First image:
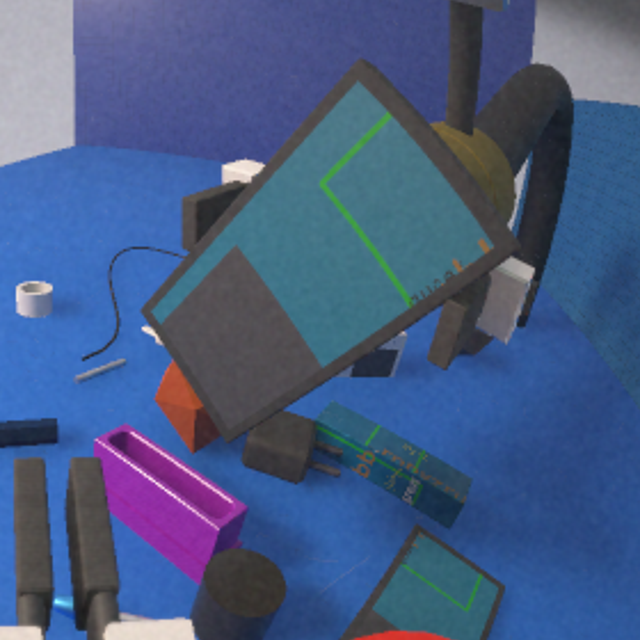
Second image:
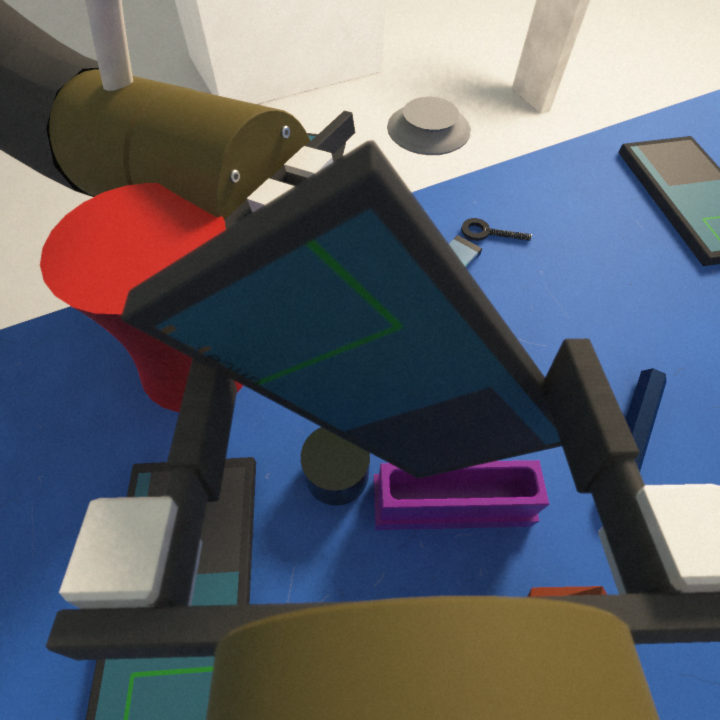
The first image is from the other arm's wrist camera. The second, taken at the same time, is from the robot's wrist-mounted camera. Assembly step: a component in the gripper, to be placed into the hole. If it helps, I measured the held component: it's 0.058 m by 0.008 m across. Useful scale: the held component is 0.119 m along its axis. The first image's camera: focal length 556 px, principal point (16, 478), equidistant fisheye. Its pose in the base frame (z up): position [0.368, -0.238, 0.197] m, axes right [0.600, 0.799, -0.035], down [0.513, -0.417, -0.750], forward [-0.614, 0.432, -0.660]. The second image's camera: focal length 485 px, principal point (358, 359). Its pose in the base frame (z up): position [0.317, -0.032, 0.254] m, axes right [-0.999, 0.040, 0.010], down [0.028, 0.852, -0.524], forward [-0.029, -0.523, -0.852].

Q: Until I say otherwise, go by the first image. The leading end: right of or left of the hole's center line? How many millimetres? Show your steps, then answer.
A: Leading end at (189, 372), hole at (168, 470)
Gap along the axis ≈ 45.0 mm
Pushed straight in, it lands at (173, 467)
Its miss has a component of 3.5 px right
Scale that way ≈ 2.43 px/mm
Offset = 3.5 / 2.43 = 1.4 mm
=> right, 1.4 mm

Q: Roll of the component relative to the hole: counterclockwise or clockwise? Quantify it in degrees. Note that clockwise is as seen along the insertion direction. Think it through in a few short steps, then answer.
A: Across its leading end, its midline runs from (146, 308) to (232, 439)
Matched to the hole, that would run from (146, 308) to (232, 439)
So it's rolled about 0°
=> 0 deg

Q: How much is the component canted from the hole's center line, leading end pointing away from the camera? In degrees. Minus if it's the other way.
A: 22

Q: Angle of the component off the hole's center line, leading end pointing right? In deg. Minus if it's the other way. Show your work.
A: Leading end at (189, 372)
50 mm back along its center line: (277, 295)
If it were straight, that would be at (207, 239)
The difference has a component of 74.3 px right
At about 3.2 px/mm, that's 74.3 / 3.2 = 23.2 mm
Its tail end leans asin(23.2 / 50) = 28° that way, so its leading end points left
=> -28

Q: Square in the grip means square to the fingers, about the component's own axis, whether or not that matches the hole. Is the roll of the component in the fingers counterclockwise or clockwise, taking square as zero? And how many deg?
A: 0 deg

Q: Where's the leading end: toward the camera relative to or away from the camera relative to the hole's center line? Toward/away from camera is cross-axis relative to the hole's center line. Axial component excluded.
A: away
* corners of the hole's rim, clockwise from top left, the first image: (105, 439), (126, 428), (237, 505), (218, 520)
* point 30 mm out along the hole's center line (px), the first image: (179, 409)
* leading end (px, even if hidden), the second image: (490, 451)
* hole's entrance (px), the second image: (463, 483)
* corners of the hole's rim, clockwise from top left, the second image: (388, 470), (533, 467), (539, 496), (390, 499)
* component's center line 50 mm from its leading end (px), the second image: (422, 396)
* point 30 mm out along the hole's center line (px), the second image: (479, 458)
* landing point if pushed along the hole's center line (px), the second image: (464, 490)

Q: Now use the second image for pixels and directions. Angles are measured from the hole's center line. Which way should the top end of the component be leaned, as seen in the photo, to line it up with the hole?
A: Right

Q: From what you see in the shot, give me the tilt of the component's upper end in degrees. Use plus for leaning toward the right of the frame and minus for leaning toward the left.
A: -35°
